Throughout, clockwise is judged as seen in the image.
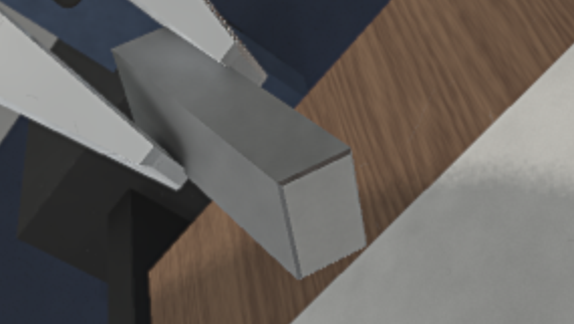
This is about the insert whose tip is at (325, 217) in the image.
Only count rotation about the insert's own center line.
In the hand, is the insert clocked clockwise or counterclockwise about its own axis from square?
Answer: clockwise
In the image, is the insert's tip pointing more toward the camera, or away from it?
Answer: toward
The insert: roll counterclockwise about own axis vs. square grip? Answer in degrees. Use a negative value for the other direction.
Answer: -32
